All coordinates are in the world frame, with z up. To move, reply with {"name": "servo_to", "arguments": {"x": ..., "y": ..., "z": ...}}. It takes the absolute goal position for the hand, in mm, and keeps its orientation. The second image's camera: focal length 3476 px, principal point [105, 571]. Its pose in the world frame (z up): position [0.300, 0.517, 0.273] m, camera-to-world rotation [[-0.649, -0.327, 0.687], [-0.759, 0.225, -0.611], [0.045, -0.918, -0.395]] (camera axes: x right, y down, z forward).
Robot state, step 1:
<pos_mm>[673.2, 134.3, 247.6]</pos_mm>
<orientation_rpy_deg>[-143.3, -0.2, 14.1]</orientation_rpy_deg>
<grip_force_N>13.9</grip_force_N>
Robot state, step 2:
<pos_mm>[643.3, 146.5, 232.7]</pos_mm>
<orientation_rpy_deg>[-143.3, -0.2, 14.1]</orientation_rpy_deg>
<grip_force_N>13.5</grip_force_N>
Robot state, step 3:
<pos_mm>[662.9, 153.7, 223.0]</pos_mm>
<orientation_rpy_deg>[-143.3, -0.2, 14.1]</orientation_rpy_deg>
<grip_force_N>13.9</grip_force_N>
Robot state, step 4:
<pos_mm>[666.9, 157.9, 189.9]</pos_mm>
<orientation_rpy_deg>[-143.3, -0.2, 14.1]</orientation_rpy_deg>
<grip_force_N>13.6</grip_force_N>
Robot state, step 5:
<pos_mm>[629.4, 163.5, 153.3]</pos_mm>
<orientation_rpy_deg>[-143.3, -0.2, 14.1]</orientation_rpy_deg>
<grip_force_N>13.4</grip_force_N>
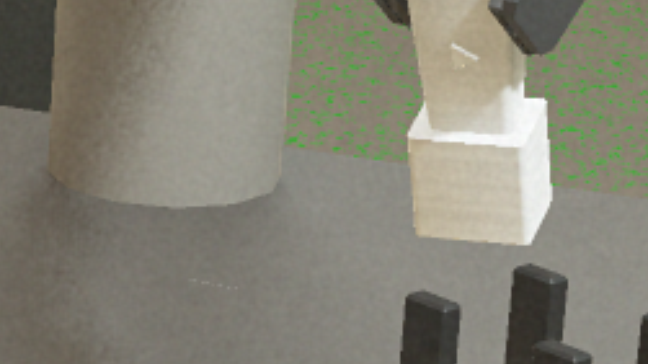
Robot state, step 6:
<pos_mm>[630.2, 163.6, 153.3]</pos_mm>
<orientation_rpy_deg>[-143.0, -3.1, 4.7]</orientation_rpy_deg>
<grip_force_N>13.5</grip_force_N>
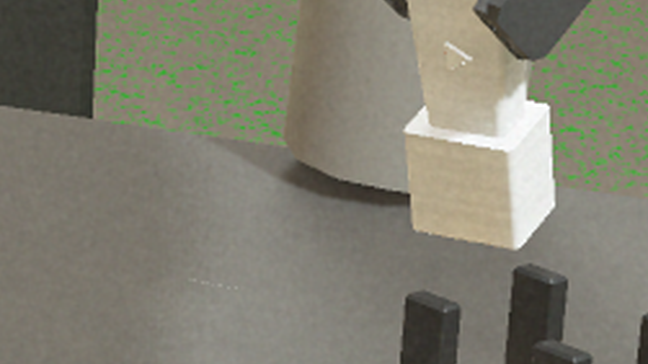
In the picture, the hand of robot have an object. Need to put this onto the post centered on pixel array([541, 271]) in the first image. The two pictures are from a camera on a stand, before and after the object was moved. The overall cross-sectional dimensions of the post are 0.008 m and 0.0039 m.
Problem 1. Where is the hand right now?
[630.2, 163.6, 153.3]
